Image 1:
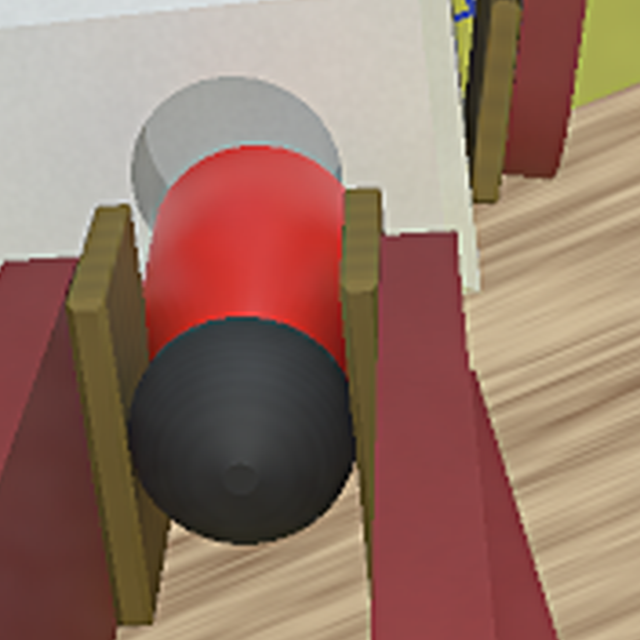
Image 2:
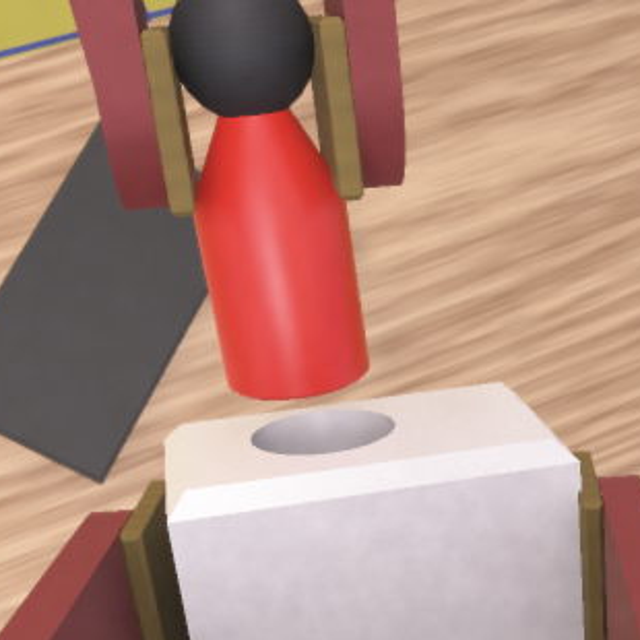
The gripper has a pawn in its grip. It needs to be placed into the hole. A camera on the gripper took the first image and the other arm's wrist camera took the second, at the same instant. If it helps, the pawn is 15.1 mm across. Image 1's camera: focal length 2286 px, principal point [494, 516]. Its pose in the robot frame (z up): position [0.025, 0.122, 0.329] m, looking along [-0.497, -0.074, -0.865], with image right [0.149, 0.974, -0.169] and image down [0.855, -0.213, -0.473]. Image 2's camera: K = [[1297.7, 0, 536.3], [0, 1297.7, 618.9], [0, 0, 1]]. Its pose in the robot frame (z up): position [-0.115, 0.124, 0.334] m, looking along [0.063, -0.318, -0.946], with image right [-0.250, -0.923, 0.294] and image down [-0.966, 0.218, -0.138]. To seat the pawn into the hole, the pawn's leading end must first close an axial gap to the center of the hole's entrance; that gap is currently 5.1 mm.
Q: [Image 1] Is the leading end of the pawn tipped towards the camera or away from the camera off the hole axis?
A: Away
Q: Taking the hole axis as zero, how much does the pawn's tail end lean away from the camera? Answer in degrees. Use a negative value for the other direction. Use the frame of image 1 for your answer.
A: -2.8
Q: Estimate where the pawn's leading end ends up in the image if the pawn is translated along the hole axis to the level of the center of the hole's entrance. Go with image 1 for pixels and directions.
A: [262, 218]
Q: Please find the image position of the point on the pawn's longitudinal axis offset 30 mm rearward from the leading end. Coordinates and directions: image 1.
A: [245, 413]
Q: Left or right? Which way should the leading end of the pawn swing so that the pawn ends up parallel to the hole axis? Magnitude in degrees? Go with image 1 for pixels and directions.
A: Right, 1.0°
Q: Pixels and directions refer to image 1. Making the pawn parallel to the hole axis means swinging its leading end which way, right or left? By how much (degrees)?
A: Right, 1.0°
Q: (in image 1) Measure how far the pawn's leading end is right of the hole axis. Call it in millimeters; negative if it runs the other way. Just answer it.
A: 2.3
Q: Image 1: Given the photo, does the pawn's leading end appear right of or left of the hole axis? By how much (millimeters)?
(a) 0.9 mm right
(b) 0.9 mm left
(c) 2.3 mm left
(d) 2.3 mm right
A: d
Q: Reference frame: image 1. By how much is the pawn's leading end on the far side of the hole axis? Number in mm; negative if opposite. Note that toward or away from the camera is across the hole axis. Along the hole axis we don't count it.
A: 2.8
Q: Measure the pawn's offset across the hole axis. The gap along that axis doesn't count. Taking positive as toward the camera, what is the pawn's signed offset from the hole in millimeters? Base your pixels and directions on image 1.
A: -2.8 mm
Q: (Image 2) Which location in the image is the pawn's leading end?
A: [299, 377]
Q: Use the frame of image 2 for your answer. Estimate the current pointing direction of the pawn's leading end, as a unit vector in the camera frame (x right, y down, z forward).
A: [0.08, 0.87, 0.48]
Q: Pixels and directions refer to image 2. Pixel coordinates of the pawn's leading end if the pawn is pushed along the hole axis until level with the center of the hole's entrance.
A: [306, 424]
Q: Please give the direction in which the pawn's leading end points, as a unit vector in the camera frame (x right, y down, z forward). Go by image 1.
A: [-0.07, -0.44, 0.90]
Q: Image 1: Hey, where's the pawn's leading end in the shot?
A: [259, 245]
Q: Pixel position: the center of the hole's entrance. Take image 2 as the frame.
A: [323, 431]
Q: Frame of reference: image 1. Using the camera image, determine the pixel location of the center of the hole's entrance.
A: [236, 178]
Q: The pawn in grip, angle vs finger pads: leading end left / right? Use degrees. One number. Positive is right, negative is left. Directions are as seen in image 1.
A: -1.7
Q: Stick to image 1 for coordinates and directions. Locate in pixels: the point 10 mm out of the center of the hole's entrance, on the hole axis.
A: [228, 229]
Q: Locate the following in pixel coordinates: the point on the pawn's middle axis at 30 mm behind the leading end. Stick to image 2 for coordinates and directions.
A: [247, 75]
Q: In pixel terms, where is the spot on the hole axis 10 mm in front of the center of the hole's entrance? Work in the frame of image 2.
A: [310, 338]
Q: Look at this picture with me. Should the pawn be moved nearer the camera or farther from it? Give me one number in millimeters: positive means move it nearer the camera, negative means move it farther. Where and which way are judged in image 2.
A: +3.2 mm
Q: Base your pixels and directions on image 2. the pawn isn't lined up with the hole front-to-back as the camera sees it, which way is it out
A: back, away from the camera
